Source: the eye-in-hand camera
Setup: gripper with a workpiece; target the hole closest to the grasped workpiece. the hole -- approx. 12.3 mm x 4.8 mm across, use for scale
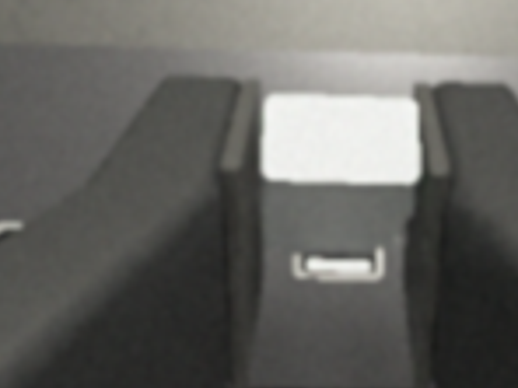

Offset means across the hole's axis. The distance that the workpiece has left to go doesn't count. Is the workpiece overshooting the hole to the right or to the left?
left

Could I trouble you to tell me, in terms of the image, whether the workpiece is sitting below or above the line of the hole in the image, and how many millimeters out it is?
Below, 4.3 mm

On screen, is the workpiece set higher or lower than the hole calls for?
lower
